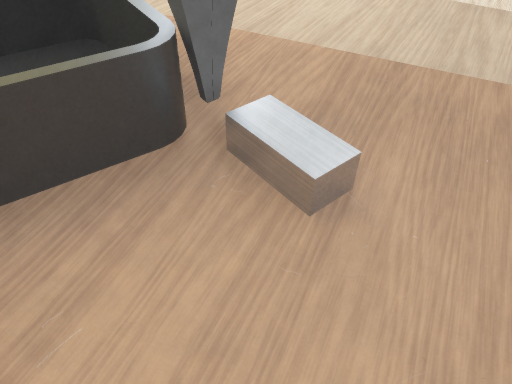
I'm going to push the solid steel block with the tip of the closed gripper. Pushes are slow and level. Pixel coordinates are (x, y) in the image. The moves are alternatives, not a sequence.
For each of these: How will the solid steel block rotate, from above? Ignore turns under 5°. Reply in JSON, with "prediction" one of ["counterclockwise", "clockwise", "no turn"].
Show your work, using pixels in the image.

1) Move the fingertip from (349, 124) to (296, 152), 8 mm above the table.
Center of mass: (288, 150)
The line of the push goes through the center of mass.
That leaves almost no lever to turn it.
Answer: {"prediction": "no turn"}

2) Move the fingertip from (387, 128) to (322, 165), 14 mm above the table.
Center of mass: (288, 150)
Looking along the push, its line passes 21 mm left of the center of mass.
Pushing on the left turns it clockwise.
Answer: {"prediction": "clockwise"}

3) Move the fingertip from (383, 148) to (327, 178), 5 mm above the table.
Center of mass: (288, 150)
Looking along the push, its line passes 22 mm left of the center of mass.
Pushing on the left turns it clockwise.
Answer: {"prediction": "clockwise"}
